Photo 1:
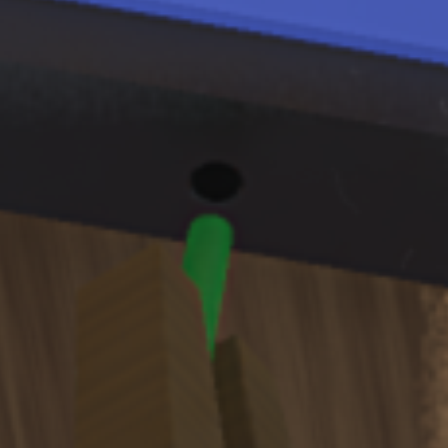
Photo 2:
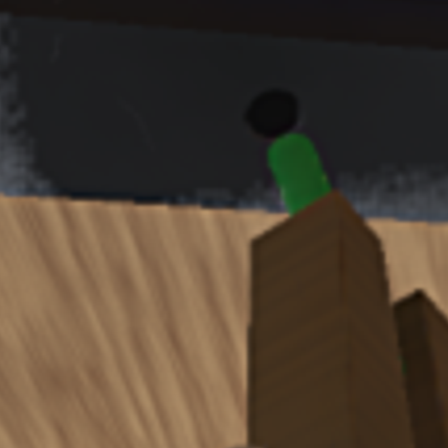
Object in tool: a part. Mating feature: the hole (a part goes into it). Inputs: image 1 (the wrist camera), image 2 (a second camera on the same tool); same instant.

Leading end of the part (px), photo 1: [210, 234]
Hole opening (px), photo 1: [216, 184]
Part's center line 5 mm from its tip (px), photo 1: [206, 258]
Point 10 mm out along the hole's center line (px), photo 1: [215, 242]
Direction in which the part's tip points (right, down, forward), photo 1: [0.20, -0.41, 0.89]
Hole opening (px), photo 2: [273, 116]
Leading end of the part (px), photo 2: [290, 153]
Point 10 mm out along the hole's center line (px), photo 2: [288, 164]
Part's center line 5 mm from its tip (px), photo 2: [303, 185]
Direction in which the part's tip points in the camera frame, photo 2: [-0.20, -0.54, 0.82]
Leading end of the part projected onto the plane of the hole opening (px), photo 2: [278, 113]
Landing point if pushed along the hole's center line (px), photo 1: [211, 186]
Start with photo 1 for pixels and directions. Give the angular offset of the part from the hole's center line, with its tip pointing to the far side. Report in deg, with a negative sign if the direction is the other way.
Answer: +9
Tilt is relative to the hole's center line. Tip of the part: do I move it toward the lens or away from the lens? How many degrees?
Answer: Toward the lens, 9°
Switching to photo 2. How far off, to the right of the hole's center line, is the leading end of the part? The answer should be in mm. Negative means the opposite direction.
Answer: +1
